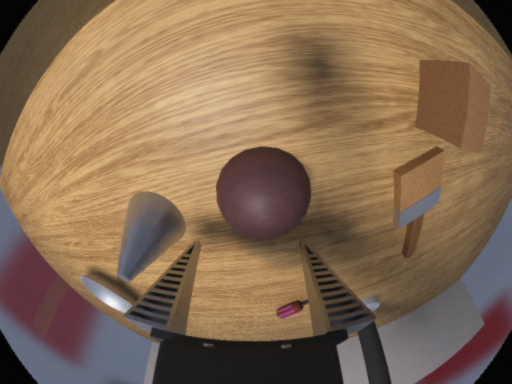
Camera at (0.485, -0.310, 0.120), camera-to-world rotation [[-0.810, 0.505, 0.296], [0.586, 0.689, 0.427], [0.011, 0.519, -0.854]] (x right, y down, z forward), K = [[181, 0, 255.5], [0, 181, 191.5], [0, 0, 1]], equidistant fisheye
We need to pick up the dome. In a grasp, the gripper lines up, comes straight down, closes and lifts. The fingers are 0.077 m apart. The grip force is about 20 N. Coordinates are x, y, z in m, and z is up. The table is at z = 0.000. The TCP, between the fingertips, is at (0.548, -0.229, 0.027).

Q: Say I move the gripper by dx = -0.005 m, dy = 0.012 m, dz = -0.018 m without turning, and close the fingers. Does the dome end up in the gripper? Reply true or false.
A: false
